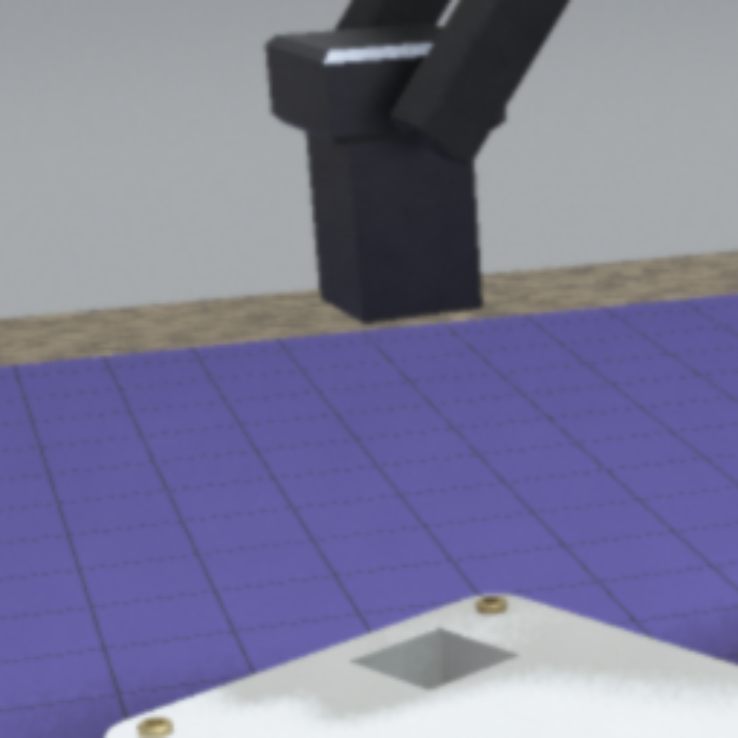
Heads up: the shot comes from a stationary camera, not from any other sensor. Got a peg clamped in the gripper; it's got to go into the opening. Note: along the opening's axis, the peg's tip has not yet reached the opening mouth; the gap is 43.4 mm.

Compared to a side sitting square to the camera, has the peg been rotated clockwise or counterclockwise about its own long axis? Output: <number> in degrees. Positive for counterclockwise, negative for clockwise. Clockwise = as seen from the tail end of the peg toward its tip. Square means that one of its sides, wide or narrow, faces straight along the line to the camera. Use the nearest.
19.9
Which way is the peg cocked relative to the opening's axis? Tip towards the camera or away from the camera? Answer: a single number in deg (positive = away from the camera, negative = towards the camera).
0.0
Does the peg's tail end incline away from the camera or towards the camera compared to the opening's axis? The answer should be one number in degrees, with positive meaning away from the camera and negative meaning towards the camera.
0.0
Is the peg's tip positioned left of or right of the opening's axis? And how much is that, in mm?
left, 1.0 mm
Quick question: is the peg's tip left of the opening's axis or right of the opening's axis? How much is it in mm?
left, 1.0 mm
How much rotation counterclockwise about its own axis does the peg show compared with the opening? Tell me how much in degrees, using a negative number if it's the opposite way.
-20.0
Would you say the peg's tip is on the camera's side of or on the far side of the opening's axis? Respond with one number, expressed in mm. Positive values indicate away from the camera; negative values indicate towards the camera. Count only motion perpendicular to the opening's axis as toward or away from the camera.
-1.1
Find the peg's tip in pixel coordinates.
(400, 305)
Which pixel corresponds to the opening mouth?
(434, 658)
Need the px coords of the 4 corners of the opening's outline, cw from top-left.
(348, 661), (439, 627), (520, 655), (429, 690)
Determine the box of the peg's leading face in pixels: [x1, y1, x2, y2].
[320, 286, 483, 325]
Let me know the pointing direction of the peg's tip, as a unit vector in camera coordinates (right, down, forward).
[0.02, 0.92, 0.40]
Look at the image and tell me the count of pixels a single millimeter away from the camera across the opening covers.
3.0
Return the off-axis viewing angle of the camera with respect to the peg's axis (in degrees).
77.4°
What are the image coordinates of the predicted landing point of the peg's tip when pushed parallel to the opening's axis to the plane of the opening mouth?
(426, 662)
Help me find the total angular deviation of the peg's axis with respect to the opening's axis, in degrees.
0.0°
